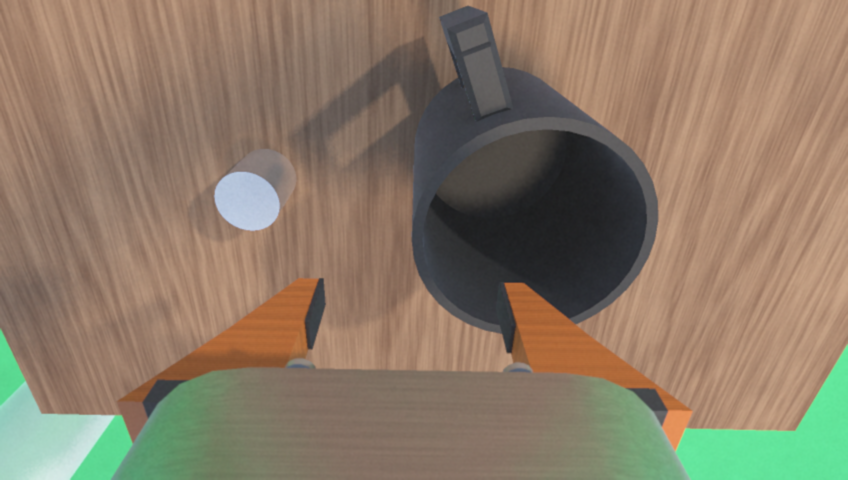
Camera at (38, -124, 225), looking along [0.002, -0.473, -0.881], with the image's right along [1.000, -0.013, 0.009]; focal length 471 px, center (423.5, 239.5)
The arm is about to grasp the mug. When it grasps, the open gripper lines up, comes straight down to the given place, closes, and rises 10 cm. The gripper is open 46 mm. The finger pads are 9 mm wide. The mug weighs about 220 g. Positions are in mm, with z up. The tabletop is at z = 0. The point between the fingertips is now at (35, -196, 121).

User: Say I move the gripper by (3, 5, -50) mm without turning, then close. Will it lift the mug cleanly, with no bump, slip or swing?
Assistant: Yes.

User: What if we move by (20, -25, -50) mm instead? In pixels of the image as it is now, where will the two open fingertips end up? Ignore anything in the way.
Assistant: (407, 269) and (526, 272)

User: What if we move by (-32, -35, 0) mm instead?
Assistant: (230, 389) and (383, 392)

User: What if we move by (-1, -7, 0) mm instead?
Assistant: (324, 312) and (492, 315)

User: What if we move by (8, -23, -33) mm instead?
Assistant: (370, 291) and (500, 294)
